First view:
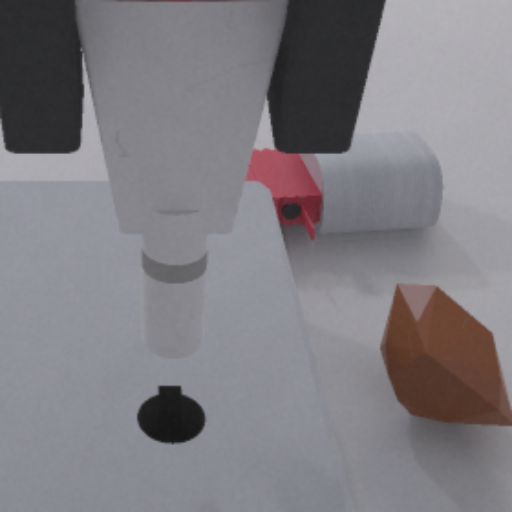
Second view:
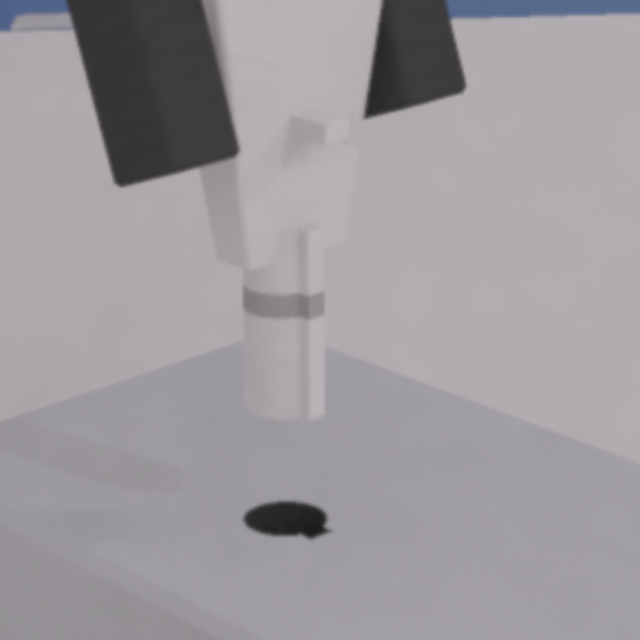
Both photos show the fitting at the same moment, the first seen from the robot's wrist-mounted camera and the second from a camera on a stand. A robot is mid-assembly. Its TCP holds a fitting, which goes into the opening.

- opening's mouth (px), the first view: (171, 417)
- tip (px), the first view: (172, 338)
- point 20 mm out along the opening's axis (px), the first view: (174, 278)
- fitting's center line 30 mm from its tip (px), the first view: (177, 100)
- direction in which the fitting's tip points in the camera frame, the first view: [0.00, 0.92, 0.39]
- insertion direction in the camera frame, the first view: [0.00, 0.92, 0.39]
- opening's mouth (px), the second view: (285, 518)
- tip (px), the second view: (283, 406)
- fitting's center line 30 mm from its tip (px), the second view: (278, 98)
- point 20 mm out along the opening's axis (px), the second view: (282, 324)
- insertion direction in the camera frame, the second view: [0.06, 0.92, 0.40]
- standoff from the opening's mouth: 12 mm
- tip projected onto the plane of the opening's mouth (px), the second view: (285, 518)
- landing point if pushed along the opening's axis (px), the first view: (171, 417)
